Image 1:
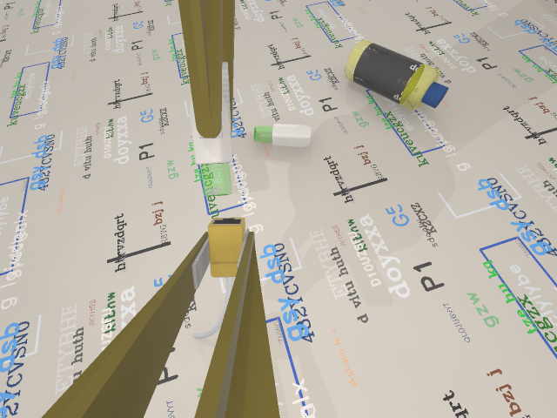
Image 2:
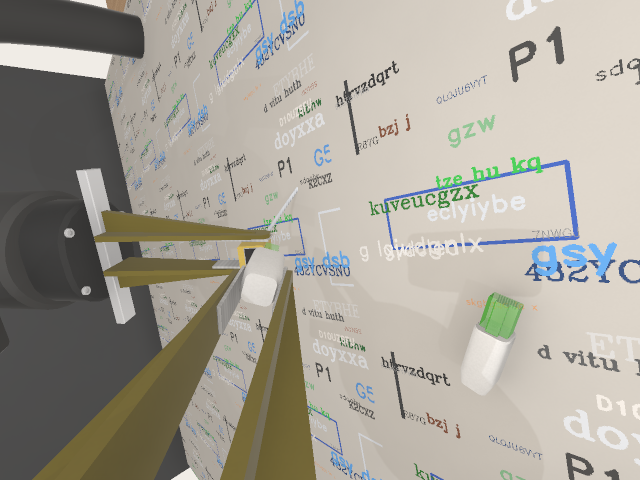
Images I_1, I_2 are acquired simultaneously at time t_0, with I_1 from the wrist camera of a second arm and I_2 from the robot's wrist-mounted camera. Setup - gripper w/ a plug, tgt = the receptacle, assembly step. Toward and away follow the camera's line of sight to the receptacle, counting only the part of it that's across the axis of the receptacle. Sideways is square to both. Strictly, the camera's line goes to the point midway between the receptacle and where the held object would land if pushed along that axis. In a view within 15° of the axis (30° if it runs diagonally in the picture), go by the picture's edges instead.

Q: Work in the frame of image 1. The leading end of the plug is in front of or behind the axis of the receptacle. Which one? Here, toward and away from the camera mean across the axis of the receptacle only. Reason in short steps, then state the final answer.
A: Image 1: leading end at (218, 195), receptacle at (227, 221)
Image 2: leading end at (270, 254), receptacle at (251, 258)
Let g be the gap along the axis, d the offset away from image 1's camera, and s the offset to the right in image 1
s ≈ -3.5 mm
In image 1 it looks 13.0 mm out along the axis: 0.96 g + 0.28 d = 13.0
In image 2 it looks -6.3 mm out along the axis: 0.42 g - 0.63 d + 0.65 s = -6.3
Solving: g = 9.8 mm, d = 12.9 mm
Final answer: Behind
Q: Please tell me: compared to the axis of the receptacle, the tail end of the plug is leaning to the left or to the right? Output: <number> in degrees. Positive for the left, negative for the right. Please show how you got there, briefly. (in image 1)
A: Leading end at (218, 195)
20 mm back along its center line: (213, 152)
If it were straight, that would be at (215, 152)
The difference has a component of 2.4 px to the left
At about 2.2 px/mm, that's 2.4 / 2.2 = 1.1 mm
Its tail end leans asin(1.1 / 20) = 3° that way, so its leading end points to the right
Final answer: 3
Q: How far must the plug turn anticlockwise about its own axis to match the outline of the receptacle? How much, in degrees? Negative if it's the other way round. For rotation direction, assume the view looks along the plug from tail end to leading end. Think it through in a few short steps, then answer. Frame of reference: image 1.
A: Across its leading end, its midline runs from (207, 195) to (228, 194)
Matched to the receptacle, that would run from (206, 196) to (230, 194)
So it's rolled about 21° clockwise
Final answer: 21
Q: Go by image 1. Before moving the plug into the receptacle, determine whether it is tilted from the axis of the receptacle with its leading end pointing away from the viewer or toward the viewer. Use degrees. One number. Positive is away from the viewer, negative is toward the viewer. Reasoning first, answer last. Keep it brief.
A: If it were straight, the plug would be seen about 80° from end-on
It's seen about 85° from end-on
Its tail end leans 85 - 80 = 5° away from the viewer, so its leading end points toward the viewer
Final answer: -5
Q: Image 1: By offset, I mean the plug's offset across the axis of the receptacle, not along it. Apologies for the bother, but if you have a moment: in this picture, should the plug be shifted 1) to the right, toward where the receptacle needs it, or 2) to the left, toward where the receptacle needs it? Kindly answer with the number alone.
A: 1
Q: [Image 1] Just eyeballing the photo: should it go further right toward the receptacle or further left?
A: It should go further right.
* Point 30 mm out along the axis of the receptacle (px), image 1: (224, 153)
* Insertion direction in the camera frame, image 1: [0.00, 0.97, 0.24]
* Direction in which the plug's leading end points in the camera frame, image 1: [0.07, 0.98, 0.16]
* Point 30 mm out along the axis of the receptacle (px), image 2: (237, 283)
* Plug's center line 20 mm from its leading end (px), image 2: (266, 267)
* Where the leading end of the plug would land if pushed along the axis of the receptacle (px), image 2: (272, 247)
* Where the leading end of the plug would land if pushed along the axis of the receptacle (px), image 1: (219, 214)
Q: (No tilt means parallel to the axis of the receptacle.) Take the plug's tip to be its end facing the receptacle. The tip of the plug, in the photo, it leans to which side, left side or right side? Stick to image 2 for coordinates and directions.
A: left
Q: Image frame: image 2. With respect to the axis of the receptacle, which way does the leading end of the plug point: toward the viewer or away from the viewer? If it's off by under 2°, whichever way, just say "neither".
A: Away
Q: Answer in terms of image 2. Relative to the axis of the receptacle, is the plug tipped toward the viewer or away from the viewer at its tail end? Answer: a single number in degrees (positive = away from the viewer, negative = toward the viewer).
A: -6
